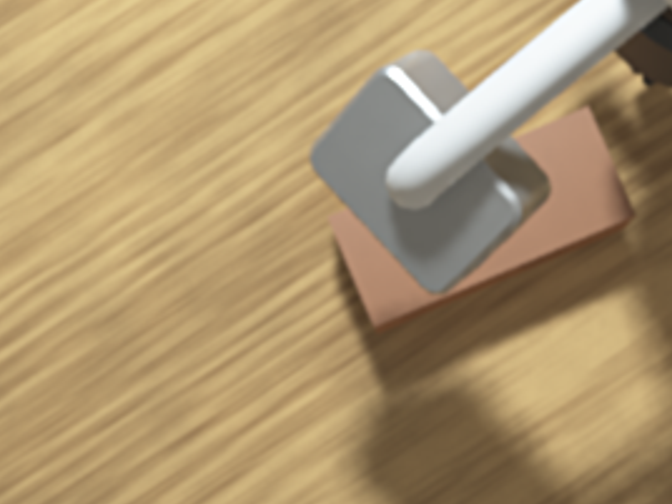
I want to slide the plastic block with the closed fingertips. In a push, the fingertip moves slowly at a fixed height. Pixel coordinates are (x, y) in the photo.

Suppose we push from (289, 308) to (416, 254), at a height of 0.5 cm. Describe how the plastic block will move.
It slides along with almost no turn.
